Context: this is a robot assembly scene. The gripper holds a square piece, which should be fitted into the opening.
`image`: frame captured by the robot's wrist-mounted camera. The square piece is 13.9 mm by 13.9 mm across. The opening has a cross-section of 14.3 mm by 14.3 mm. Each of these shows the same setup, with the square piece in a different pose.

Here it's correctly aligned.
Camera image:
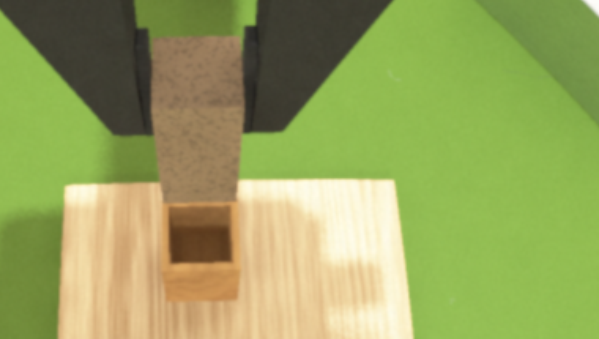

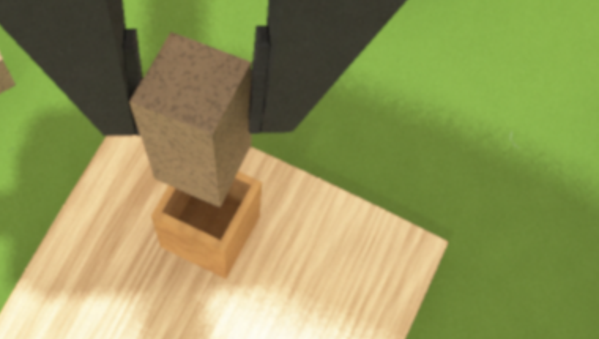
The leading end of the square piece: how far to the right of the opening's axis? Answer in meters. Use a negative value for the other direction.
0.0000

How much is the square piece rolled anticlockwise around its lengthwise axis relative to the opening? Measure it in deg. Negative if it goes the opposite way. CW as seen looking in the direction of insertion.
2

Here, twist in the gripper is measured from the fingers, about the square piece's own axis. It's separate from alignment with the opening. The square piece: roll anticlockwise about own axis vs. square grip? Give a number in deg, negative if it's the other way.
-27

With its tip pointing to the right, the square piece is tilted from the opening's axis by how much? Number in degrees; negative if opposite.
1
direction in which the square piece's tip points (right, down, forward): [0.05, 0.19, 0.98]

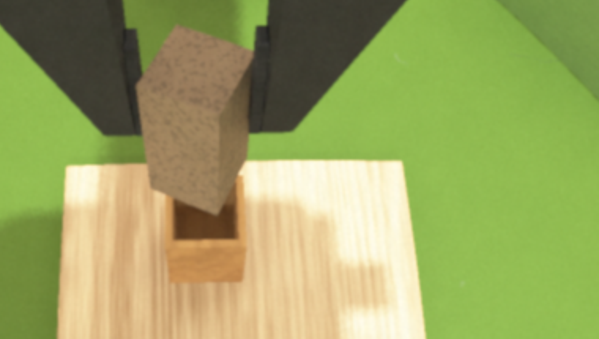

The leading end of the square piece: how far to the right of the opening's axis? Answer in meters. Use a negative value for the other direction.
-0.0011

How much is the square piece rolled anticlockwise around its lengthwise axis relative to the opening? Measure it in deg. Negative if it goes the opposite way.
-26

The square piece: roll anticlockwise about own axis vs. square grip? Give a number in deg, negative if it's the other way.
-26

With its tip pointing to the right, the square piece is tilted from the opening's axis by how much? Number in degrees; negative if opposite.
0
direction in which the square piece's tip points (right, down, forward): [-0.01, 0.34, 0.94]

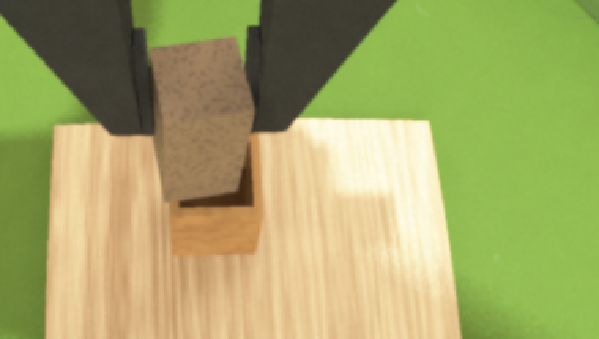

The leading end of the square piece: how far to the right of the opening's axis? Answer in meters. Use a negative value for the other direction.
-0.0041

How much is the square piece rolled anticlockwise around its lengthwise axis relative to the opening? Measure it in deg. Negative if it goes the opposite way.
9

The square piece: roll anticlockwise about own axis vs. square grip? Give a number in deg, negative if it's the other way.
10

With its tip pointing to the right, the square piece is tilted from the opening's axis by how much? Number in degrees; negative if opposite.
-2
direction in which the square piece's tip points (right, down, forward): [-0.06, 0.22, 0.97]

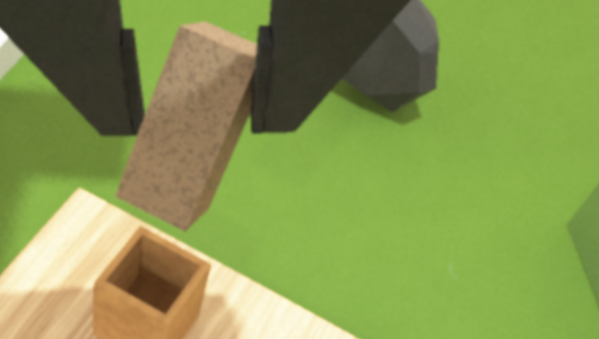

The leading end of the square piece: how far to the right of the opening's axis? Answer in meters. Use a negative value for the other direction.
0.0000

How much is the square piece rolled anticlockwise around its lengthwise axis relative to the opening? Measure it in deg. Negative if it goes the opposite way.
4

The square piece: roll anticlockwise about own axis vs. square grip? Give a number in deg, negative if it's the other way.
-19

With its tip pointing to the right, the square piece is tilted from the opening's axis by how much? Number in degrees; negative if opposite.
-12
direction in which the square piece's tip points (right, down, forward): [-0.37, 0.79, 0.49]

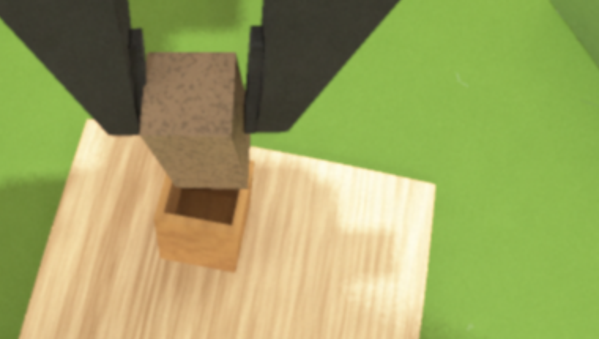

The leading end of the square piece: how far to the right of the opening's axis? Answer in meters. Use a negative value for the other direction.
0.0018

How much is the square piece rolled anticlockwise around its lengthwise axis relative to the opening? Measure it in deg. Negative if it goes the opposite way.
8

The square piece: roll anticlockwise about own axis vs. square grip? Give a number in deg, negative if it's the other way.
-5

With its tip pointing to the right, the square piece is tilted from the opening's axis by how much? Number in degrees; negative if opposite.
7
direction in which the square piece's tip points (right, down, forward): [0.12, 0.08, 0.99]

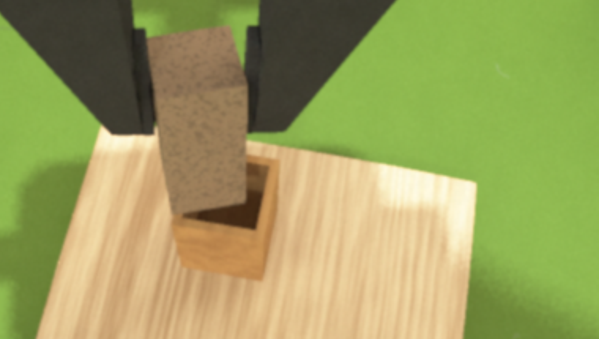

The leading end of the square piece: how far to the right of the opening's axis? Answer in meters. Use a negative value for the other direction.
-0.0044

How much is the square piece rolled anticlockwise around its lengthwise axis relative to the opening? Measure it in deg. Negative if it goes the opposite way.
23

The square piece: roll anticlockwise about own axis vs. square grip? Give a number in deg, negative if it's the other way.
9

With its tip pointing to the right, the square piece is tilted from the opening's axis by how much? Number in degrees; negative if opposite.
-2
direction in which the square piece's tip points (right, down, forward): [0.02, 0.42, 0.91]

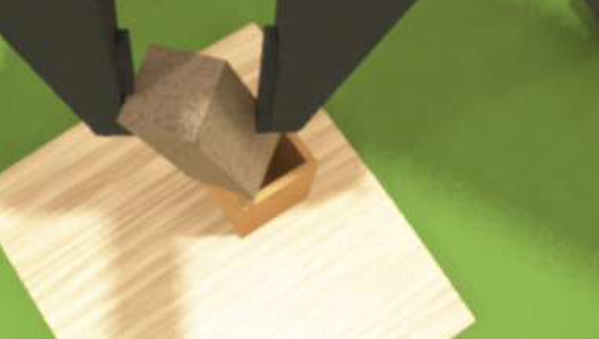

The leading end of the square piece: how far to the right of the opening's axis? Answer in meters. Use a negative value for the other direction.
-0.0041

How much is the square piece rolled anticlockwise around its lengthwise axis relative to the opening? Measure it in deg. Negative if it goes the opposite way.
34

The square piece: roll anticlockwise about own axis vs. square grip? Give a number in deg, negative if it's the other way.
-24

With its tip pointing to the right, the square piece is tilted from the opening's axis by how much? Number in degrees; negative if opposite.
19
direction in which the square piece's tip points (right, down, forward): [0.34, 0.12, 0.93]
